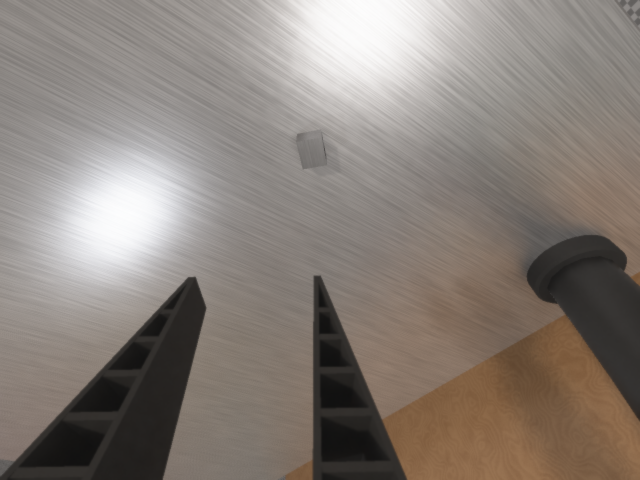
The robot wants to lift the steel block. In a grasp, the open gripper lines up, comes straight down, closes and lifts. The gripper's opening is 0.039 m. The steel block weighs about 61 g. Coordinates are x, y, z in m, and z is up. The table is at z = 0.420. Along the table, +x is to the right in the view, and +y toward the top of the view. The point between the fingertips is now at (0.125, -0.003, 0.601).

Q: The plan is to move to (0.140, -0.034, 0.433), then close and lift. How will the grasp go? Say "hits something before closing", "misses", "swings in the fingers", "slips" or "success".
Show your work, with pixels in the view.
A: Open fingertips: (285, 162) and (332, 162)
Their height above the table: 0.013 m
Way in: clear.
The fingers overlap it by 0.003 m from their tips.
Width at the pads: 0.021 m
Once gripped, the pads press on it head-on.
Weight: about 61 g
Center of mass: (311, 149), 0.007 m horizontally from the middle of where it's gripped
The pads can hold that.
Answer: success

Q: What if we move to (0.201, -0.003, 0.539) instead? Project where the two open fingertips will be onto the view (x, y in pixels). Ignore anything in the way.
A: (389, 196) and (466, 196)

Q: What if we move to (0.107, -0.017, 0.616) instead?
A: (147, 356) and (262, 354)
